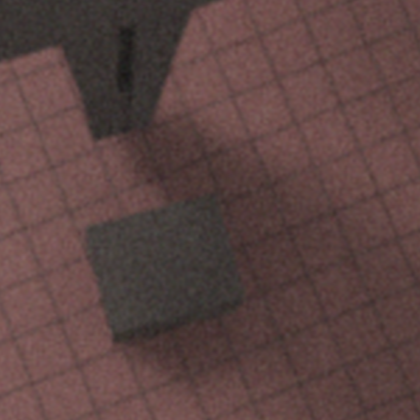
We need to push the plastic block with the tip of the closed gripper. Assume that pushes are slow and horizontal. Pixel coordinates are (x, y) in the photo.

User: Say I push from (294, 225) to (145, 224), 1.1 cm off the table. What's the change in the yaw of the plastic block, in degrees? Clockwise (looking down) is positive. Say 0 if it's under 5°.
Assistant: -28
